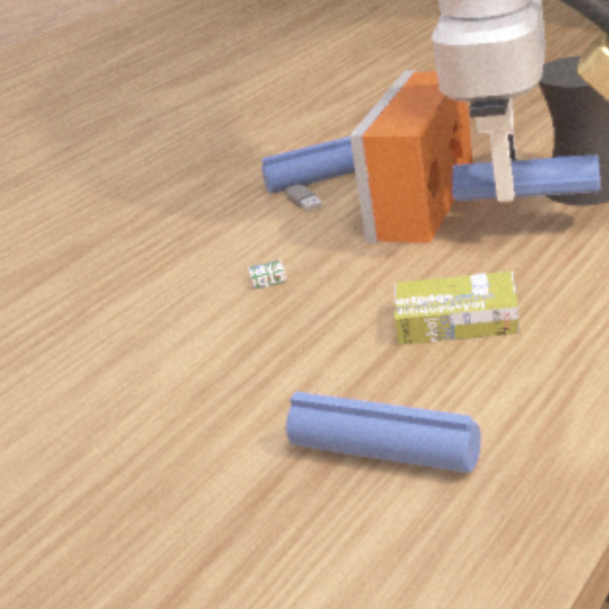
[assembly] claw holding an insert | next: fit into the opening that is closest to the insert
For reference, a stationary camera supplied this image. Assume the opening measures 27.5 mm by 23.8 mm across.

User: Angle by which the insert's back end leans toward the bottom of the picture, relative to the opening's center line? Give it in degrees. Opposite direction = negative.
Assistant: -5.1

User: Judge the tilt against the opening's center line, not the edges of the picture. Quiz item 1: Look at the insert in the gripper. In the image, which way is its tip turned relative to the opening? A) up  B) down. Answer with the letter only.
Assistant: B

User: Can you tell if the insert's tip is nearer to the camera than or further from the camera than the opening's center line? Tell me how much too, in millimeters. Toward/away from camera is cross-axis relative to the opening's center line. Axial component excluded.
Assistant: Hard to tell from this view: somewhere between 18.0 mm nearer and 1.0 mm further. I'd look again from closer, or from another side.

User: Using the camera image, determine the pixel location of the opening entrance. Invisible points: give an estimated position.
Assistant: (434, 178)

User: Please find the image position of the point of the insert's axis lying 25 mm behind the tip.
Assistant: (493, 180)

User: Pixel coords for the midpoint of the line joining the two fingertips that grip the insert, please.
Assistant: (508, 186)

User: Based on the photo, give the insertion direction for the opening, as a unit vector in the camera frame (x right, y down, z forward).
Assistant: [-0.95, -0.03, 0.31]

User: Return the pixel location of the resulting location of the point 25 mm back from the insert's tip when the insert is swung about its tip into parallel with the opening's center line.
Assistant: (492, 184)

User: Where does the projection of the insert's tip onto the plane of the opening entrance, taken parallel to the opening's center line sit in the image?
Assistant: (433, 182)
